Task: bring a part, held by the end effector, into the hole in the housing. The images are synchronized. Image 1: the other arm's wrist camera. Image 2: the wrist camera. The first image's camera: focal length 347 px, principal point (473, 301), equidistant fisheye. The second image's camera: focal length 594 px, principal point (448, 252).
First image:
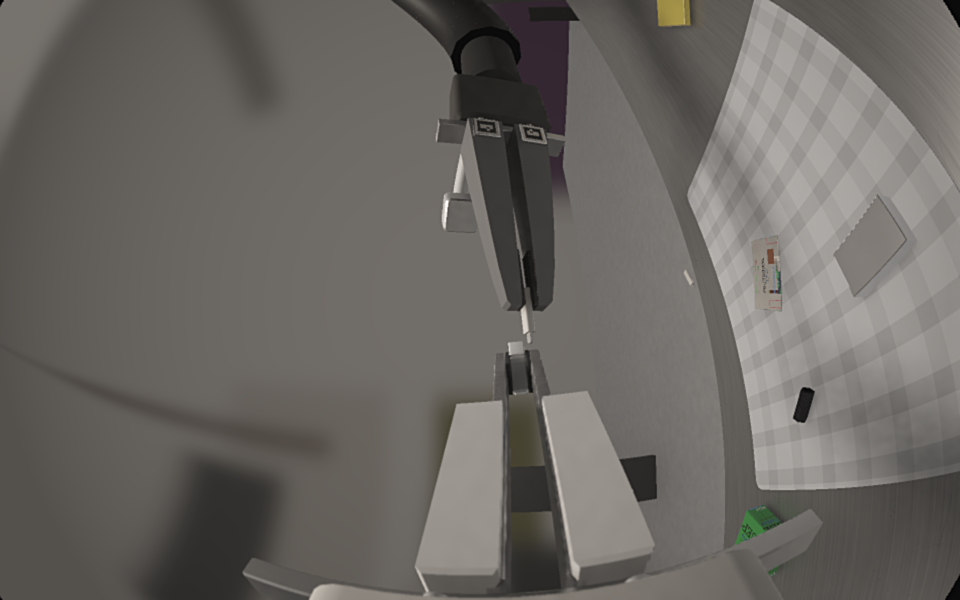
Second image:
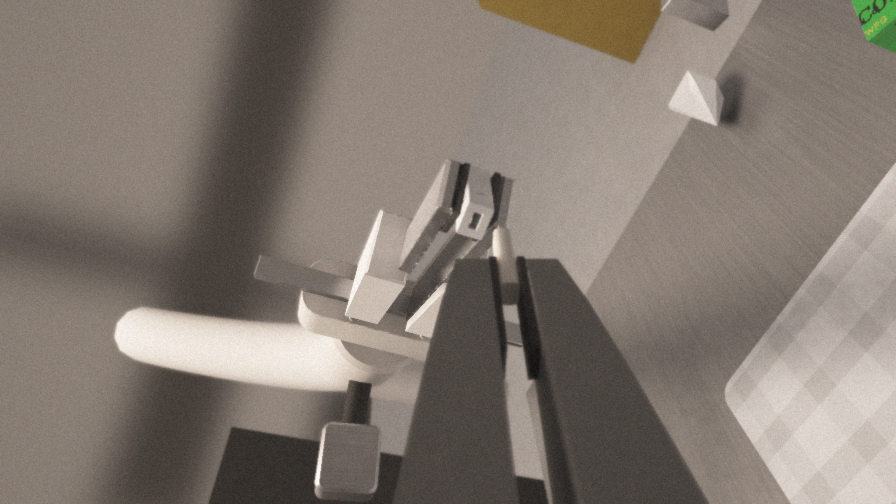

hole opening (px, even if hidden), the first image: (516, 344)
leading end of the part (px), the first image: (530, 342)
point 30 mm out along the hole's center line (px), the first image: (510, 288)
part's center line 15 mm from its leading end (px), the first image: (527, 314)
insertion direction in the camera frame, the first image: [0.06, 0.92, -0.39]
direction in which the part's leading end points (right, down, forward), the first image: [0.06, 0.92, -0.39]
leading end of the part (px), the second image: (500, 228)
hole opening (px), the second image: (475, 221)
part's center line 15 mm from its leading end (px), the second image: (504, 260)
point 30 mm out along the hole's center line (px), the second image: (479, 290)
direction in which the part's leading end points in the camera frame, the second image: [0.00, -0.56, 0.83]
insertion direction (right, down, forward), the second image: [0.00, -0.56, 0.83]
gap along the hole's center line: 0.2 mm
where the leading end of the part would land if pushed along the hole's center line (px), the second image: (500, 228)
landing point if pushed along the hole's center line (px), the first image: (530, 343)
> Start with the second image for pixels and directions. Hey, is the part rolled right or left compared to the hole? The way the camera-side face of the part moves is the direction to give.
left
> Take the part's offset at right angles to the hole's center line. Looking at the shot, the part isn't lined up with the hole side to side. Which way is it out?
Right
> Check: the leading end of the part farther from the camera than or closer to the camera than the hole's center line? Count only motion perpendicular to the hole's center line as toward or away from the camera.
farther
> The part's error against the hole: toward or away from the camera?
Away
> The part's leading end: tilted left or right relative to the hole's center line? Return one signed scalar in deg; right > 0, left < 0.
0
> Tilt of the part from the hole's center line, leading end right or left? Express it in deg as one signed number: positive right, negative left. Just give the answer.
0
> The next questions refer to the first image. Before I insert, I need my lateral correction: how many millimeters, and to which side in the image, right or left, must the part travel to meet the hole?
7.1 mm, left
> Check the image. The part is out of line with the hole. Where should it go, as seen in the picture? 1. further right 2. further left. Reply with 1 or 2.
2
